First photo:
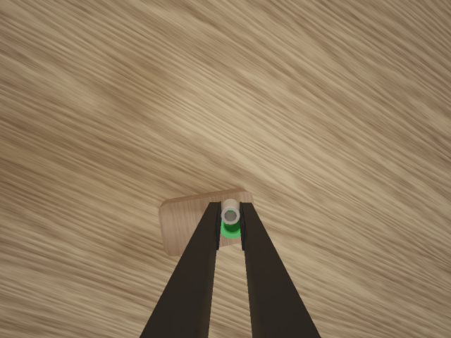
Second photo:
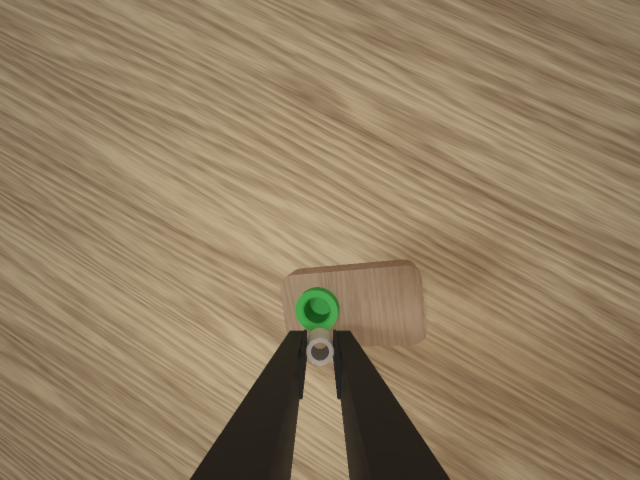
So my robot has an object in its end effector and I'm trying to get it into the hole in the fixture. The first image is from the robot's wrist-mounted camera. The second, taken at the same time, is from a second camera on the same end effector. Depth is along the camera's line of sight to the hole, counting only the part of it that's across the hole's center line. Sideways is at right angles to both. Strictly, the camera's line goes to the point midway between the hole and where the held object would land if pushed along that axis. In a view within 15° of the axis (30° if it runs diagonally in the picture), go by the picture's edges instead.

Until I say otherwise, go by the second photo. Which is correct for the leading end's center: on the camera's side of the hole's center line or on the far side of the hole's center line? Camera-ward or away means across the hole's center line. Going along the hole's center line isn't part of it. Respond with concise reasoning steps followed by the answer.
The second photo: leading end at (320, 340), hole at (316, 311)
The first photo: leading end at (230, 207), hole at (233, 224)
Let g be the gap along the axis, d the offset away from the second photo's camera, and s the offset to the right in the second photo
s ≈ 8.5 mm
In the second photo it looks 11.1 mm out along the axis: 0.39 g + 0.92 d - 0.06 s = 11.1
In the first photo it looks -11.2 mm out along the axis: 0.38 g - 0.5 d - 0.78 s = -11.2
Solving: g = 2.9 mm, d = 11.4 mm
Answer: far side
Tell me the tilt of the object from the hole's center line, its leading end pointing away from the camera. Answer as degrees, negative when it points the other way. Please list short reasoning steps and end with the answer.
Leading end at (320, 340)
10 mm back along its center line: (320, 347)
If it were straight, that would be at (315, 349)
The difference has a component of 3.8 px towards the camera
At about 1.95 px/mm, that's 3.8 / 1.95 = 1.9 mm
Its rear end leans asin(1.9 / 10) = 11° that way, so its leading end points away from the camera
Answer: 11
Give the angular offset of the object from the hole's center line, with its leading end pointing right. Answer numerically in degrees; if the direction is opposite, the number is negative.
-7
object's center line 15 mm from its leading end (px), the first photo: (230, 215)
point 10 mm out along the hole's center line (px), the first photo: (235, 228)
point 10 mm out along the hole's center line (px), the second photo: (311, 318)
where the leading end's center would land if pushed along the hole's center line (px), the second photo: (321, 338)
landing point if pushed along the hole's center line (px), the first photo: (229, 206)
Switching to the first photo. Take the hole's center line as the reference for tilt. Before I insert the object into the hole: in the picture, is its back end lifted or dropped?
Dropped
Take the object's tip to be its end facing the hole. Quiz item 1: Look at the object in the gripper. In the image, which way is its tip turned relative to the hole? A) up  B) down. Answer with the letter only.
A
